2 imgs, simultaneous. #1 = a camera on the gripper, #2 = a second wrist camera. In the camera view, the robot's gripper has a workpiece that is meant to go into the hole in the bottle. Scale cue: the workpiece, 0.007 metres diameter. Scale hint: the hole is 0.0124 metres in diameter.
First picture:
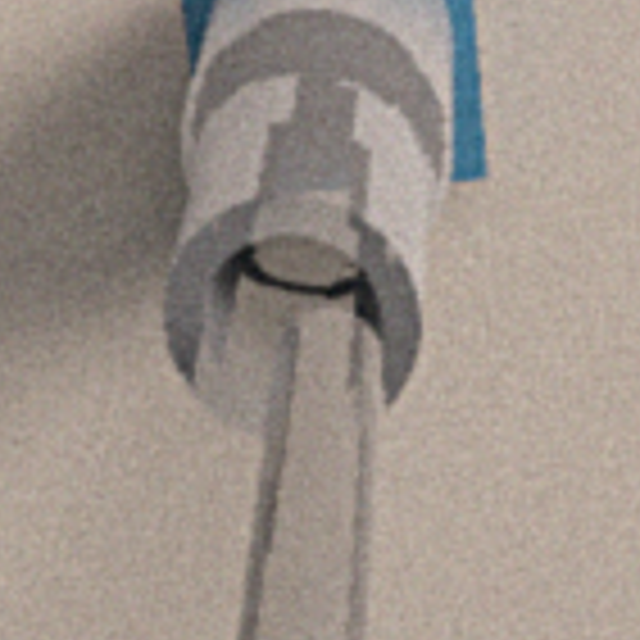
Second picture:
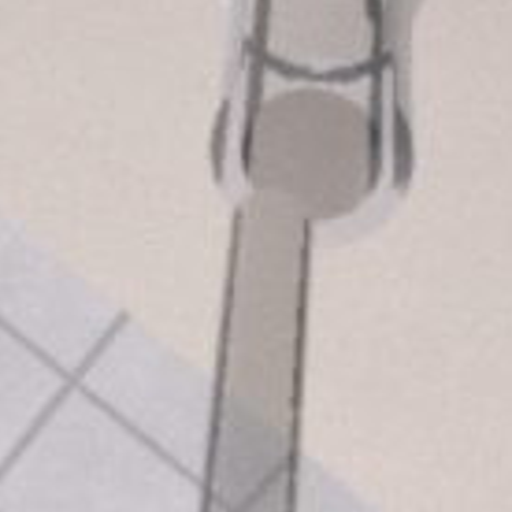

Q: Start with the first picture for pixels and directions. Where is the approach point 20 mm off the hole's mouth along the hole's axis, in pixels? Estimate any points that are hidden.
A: [278, 429]
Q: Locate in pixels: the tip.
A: [328, 359]
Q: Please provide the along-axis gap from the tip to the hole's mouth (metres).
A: 0.011 m
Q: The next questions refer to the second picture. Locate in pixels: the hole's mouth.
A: [312, 156]
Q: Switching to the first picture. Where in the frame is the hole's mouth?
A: [293, 323]
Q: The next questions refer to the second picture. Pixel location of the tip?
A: [271, 226]
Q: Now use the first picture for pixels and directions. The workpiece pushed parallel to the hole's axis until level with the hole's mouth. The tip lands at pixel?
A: [334, 303]
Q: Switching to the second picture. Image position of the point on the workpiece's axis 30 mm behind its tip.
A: [254, 428]
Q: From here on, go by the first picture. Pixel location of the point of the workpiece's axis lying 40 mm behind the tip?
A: [305, 617]
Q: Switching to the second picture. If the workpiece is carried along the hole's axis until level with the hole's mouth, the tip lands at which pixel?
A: [276, 163]
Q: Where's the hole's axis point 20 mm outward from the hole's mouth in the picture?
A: [306, 273]
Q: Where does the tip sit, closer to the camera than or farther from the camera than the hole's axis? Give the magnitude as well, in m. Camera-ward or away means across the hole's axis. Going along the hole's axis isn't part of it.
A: Farther, 0.001 m
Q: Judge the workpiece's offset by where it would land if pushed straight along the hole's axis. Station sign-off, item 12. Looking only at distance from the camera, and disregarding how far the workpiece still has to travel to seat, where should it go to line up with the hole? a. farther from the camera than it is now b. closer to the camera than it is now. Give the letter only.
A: b
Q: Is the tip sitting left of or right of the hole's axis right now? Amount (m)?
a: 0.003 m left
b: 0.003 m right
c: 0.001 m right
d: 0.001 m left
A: a
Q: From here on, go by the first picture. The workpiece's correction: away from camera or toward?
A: Away from the camera.
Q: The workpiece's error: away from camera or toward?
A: Toward the camera.
